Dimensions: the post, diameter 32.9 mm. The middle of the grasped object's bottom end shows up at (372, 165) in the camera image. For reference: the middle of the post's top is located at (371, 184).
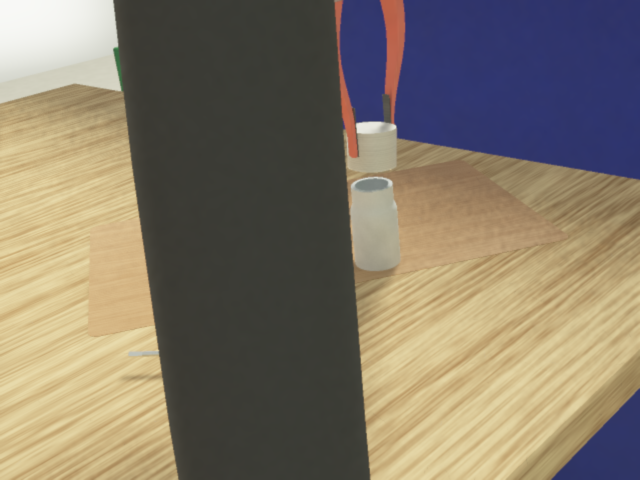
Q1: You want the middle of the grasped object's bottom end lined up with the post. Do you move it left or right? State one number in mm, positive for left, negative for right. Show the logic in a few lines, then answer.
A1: Lower end at (372, 165), post at (371, 184)
Gap along the axis ≈ 15.8 mm
Pushed straight on, it lands at (373, 184)
Its miss has a component of 2.1 px right
Scale that way ≈ 1.28 px/mm
Offset = 2.1 / 1.28 = 1.6 mm
So: 1.6
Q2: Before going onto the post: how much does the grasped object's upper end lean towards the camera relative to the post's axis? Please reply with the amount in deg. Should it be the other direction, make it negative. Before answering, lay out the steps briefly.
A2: If it were straight, the grasped object would be seen about 71° from end-on
It's seen about 74° from end-on
Its upper end leans 74 - 71 = 3° away from the camera, so its lower end points towards the camera
So: -3
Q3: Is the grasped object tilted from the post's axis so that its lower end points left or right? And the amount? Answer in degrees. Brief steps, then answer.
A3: Lower end at (372, 165)
30 mm back along its center line: (371, 127)
If it were straight, that would be at (369, 128)
The difference has a component of 2.2 px right
At about 1.31 px/mm, that's 2.2 / 1.31 = 1.7 mm
Its upper end leans asin(1.7 / 30) = 3° that way, so its lower end points left
So: 3 degrees left
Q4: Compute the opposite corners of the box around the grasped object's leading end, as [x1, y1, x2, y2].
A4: [347, 159, 396, 172]
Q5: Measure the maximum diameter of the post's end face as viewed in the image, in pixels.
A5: 40
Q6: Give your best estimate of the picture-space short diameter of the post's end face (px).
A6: 14
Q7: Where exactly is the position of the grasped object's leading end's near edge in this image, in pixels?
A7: (372, 172)
